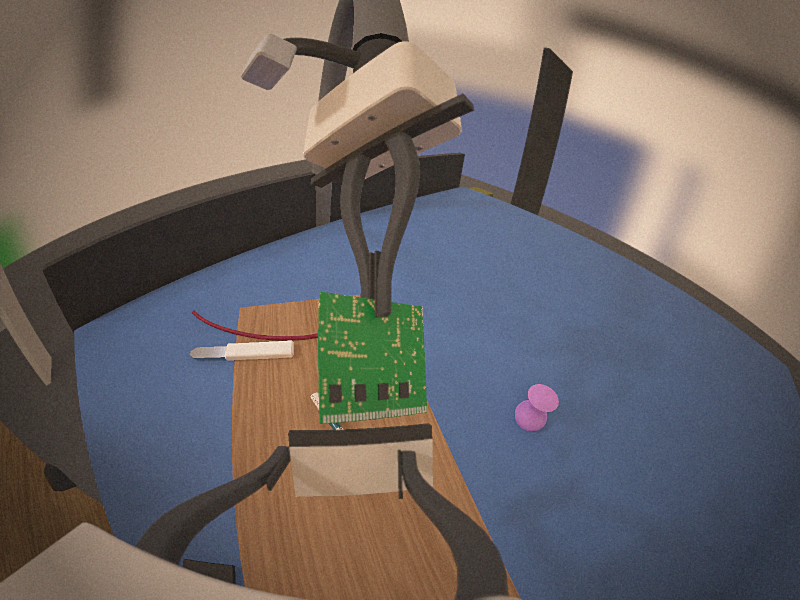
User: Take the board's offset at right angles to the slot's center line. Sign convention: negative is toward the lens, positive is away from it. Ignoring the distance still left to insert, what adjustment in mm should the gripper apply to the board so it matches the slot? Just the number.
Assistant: -11

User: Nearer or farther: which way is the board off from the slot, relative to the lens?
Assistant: Farther

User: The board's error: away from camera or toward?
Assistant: Away from the camera.

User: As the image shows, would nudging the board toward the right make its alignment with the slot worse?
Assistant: Yes

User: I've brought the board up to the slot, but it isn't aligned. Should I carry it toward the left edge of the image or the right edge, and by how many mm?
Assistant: The left edge, 10 mm

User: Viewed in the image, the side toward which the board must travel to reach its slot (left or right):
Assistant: Left

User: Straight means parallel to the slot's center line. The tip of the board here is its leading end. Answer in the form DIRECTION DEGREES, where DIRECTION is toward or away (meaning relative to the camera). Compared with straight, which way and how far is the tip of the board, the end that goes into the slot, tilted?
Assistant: toward 8

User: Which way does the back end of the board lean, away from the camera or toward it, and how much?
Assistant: Away from the camera, 8 degrees.
